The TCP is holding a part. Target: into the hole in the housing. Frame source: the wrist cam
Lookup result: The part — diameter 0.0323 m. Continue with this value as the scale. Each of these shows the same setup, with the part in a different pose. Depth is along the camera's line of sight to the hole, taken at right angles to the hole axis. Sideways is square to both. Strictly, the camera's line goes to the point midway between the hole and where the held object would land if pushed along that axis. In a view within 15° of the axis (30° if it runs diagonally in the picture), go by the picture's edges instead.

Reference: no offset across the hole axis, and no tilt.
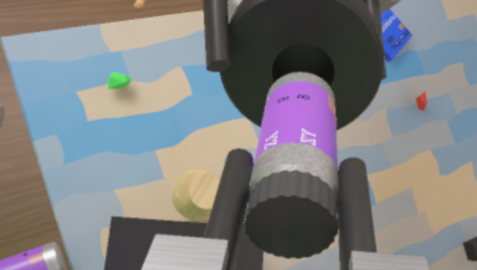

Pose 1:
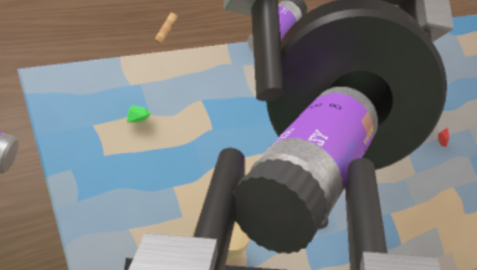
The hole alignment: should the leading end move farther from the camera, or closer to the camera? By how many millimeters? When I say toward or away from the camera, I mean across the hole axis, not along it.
closer, 2.0 mm

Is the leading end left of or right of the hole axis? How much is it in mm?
left, 7.2 mm

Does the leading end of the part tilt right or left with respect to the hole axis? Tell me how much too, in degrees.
right, 20°

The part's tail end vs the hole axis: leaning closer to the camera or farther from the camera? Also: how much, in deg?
closer, 7°
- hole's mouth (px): (358, 103)
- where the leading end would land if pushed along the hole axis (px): (344, 109)
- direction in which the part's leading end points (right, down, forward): [0.41, -0.48, 0.77]

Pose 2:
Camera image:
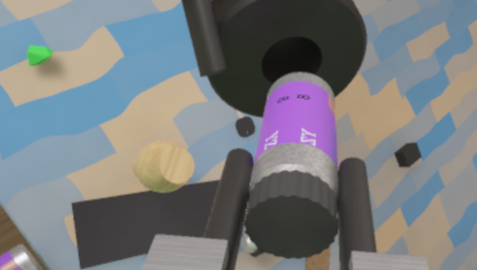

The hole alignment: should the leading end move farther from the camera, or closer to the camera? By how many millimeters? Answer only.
farther, 4.9 mm

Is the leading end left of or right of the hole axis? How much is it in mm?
left, 1.6 mm

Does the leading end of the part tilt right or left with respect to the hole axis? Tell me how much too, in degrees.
right, 11°

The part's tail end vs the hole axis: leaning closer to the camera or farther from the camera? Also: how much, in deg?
closer, 17°
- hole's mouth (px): (292, 63)
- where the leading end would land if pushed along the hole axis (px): (286, 57)
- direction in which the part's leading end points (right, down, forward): [0.07, -0.63, 0.78]

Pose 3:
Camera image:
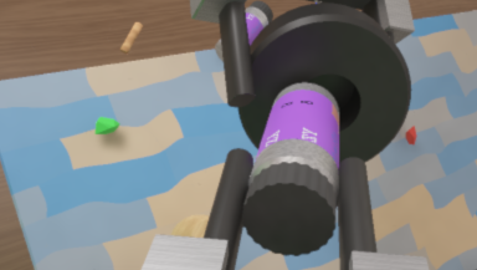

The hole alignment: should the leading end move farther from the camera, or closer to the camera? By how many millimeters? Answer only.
farther, 2.6 mm

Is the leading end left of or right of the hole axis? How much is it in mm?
left, 11.5 mm

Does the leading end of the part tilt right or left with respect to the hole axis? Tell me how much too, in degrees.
right, 7°

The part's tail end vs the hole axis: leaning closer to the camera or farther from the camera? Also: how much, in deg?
closer, 2°
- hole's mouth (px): (327, 105)
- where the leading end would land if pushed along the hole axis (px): (304, 105)
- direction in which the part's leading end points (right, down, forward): [0.11, -0.53, 0.84]

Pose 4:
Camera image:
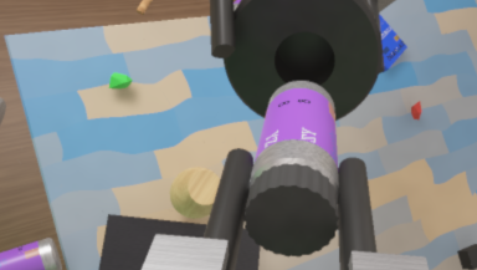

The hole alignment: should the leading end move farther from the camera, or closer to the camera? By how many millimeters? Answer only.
closer, 8.5 mm

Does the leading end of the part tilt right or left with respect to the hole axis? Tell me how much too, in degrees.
right, 1°

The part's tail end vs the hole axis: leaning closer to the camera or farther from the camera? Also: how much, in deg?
closer, 3°
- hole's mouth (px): (304, 61)
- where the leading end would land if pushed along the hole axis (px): (303, 76)
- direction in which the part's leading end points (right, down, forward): [0.08, -0.55, 0.83]

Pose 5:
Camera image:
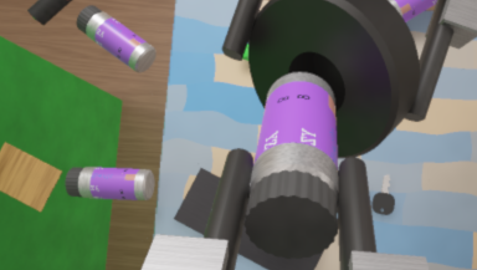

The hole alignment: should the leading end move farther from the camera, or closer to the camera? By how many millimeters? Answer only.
closer, 3.1 mm

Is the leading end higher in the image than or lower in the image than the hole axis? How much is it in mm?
lower, 2.2 mm

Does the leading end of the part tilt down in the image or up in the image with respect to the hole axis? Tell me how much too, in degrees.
up, 23°

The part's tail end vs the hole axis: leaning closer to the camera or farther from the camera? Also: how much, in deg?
closer, 25°
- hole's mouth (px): (315, 84)
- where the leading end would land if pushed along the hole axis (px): (314, 91)
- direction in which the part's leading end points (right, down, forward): [0.07, -0.63, 0.78]

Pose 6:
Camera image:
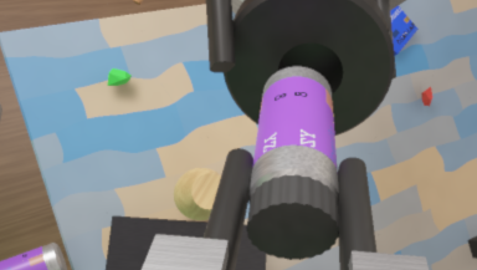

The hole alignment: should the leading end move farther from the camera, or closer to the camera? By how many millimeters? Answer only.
closer, 0.2 mm

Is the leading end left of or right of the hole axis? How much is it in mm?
left, 5.7 mm

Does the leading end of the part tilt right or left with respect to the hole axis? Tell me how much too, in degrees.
left, 2°

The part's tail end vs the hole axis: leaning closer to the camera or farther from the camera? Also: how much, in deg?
farther, 3°
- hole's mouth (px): (310, 73)
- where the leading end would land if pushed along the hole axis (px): (299, 73)
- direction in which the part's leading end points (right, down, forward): [0.04, -0.68, 0.73]
